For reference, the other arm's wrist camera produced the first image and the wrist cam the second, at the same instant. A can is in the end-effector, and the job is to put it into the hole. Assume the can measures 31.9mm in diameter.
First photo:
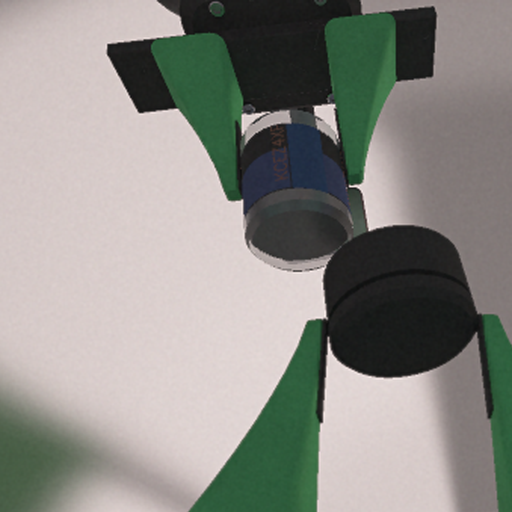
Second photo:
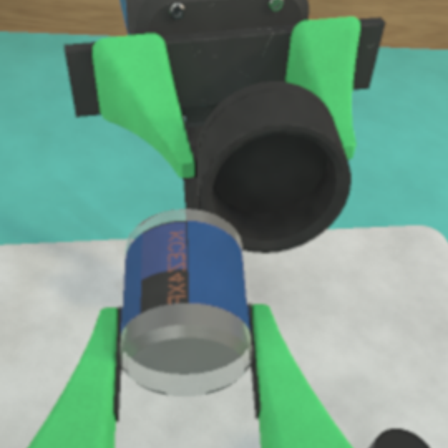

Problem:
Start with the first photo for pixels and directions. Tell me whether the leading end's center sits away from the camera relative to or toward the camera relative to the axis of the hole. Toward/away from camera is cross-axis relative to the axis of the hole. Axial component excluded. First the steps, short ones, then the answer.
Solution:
Leading end at (301, 243), hole at (392, 277)
Gap along the axis ≈ 10.6 mm
Pushed straight in, it lands at (303, 269)
Its miss has a component of 19.7 px toward the camera
Scale that way ≈ 2.33 px/mm
Offset = 19.7 / 2.33 = 8.5 mm
So: toward

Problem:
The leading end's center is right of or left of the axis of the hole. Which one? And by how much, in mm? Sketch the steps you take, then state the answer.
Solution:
Leading end at (301, 243), hole at (392, 277)
Gap along the axis ≈ 10.6 mm
Pushed straight in, it lands at (303, 269)
Its miss has a component of 86.7 px left
Scale that way ≈ 3.42 px/mm
Offset = 86.7 / 3.42 = 25.4 mm
So: left, 25.4 mm

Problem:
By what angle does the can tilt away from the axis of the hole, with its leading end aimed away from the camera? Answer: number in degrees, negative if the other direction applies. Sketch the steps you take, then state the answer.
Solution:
Leading end at (301, 243)
30 mm back along its center line: (293, 168)
If it were straight, that would be at (295, 177)
The difference has a component of 9.8 px toward the camera
At about 2.68 px/mm, that's 9.8 / 2.68 = 3.7 mm
Its rear end leans asin(3.7 / 30) = 7° that way, so its leading end points away from the camera
So: 7
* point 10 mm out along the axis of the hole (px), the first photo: (387, 253)
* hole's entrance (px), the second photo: (274, 196)
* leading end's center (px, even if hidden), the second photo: (183, 247)
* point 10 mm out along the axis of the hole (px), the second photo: (278, 218)
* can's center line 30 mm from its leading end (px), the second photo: (185, 337)
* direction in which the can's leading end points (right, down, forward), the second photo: [-0.01, -0.86, 0.51]
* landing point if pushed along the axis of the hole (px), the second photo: (183, 223)

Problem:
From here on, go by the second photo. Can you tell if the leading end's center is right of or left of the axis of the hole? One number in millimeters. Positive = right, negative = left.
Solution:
-26.3
